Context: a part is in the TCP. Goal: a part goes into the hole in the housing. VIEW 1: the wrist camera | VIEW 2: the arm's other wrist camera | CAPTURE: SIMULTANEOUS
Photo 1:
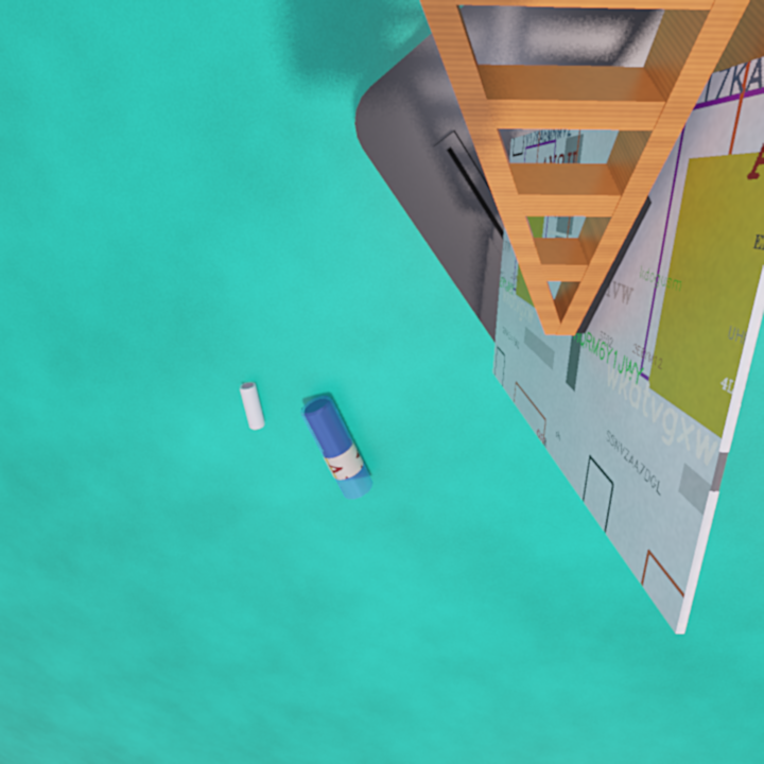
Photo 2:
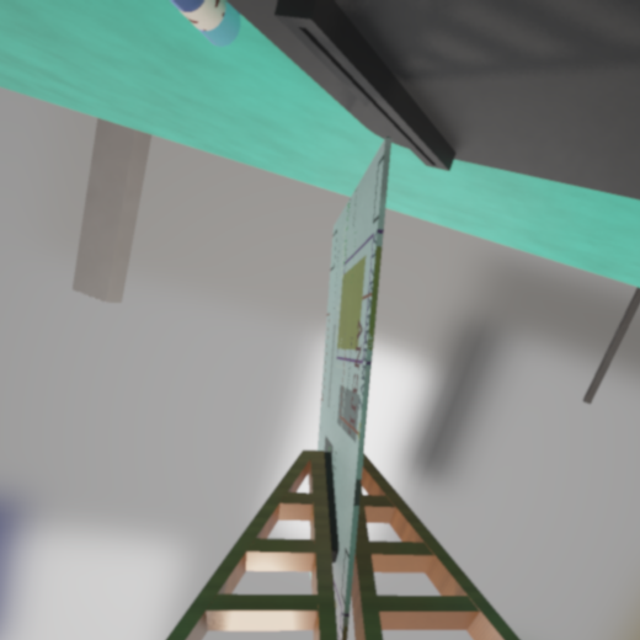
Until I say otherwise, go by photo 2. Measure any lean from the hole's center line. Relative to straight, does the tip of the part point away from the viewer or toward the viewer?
away

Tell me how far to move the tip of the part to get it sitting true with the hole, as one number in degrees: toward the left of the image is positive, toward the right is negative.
-13°

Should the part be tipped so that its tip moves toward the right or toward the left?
Its tip should move toward the right.

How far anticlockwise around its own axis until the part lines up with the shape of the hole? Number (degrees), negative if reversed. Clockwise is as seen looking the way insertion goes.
36

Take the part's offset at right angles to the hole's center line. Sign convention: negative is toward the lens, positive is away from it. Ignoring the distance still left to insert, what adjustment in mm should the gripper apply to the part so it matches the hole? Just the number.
-1.5

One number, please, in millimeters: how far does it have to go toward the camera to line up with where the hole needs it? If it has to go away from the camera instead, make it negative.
+1.5 mm
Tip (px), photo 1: (503, 264)
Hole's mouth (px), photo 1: (507, 241)
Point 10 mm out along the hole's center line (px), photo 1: (508, 253)
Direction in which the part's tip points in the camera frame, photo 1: [-0.03, -0.34, 0.94]
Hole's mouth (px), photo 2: (385, 114)
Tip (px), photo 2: (354, 193)
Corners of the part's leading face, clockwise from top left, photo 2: (383, 139), (389, 140), (338, 224), (334, 224)
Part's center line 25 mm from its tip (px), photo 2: (344, 330)
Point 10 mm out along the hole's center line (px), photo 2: (367, 174)
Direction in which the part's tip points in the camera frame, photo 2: [0.08, -0.98, -0.17]
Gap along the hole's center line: 13.4 mm
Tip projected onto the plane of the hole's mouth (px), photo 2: (378, 114)
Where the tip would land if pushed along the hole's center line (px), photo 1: (502, 248)
